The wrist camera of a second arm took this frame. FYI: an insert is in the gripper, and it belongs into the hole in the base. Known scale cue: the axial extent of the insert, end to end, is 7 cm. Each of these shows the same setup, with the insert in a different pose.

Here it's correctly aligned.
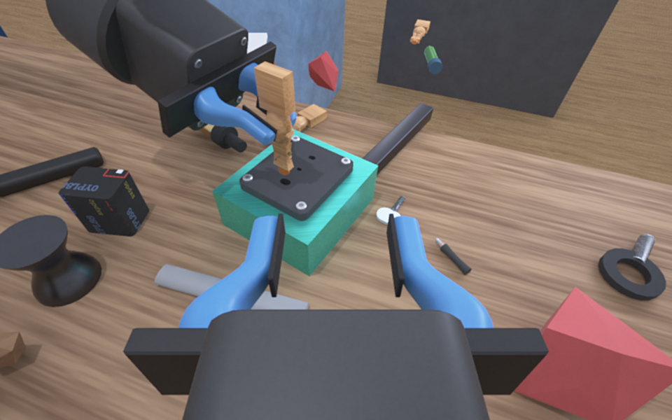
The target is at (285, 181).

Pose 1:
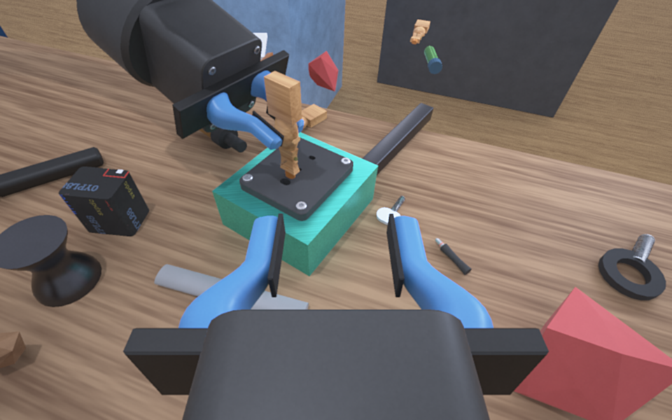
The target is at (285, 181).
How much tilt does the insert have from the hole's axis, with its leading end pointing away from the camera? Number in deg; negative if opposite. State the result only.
0.0
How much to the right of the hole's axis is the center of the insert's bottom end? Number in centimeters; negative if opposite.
0.4
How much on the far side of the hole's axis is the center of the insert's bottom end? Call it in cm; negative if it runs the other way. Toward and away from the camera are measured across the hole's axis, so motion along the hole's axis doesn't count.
0.4

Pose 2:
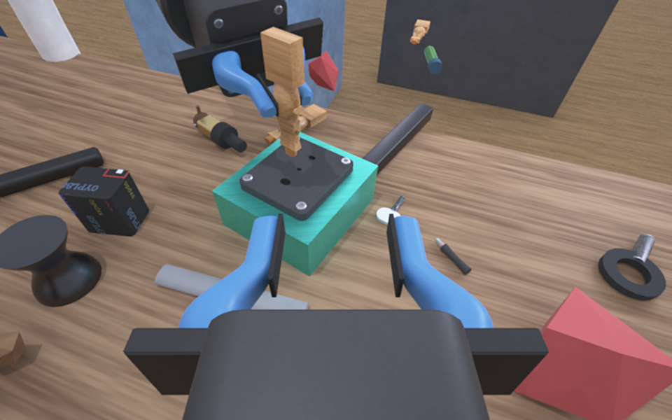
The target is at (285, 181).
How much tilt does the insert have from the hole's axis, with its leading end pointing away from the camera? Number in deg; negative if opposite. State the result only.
0.0
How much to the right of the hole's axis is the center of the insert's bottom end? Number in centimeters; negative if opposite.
0.5
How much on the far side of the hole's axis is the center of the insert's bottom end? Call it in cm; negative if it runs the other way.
-0.5

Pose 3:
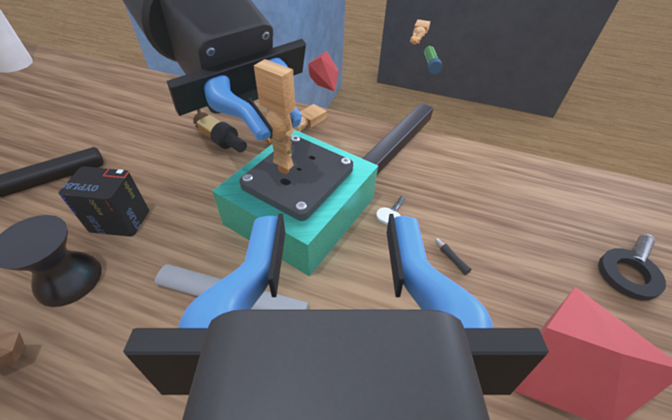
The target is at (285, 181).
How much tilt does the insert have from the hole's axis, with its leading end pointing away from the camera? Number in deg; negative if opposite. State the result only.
0.2
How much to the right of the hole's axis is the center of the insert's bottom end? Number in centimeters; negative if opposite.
0.0
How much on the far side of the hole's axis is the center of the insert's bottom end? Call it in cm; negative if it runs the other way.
0.0

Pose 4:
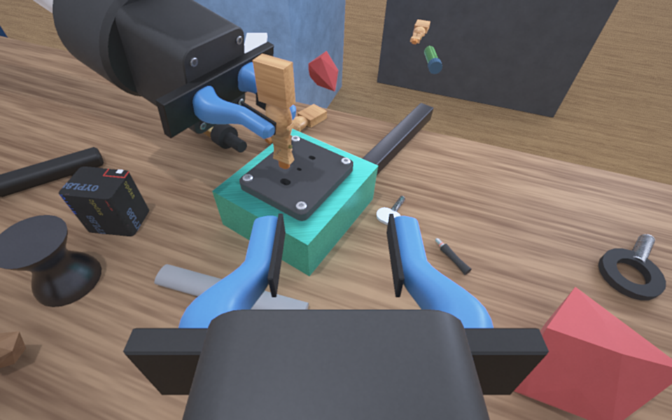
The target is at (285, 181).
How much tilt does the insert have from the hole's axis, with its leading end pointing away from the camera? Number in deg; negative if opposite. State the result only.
0.4
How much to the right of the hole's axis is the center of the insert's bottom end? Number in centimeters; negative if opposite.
0.0
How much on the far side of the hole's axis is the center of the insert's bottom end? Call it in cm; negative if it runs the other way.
0.1

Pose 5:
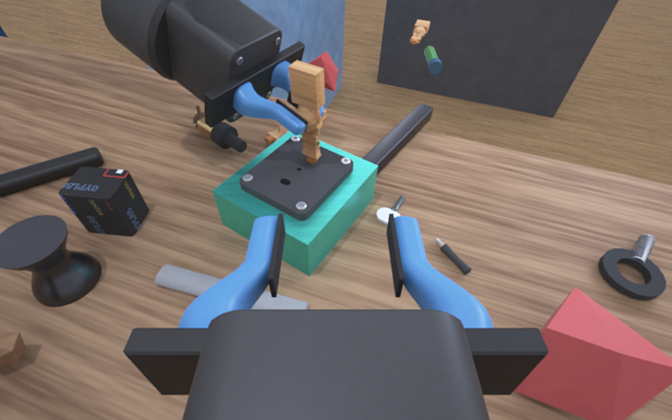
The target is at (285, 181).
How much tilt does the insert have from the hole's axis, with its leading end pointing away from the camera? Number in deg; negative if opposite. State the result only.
1.3
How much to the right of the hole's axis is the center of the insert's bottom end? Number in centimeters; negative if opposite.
1.9
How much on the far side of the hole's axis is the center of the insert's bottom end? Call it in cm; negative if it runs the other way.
2.0
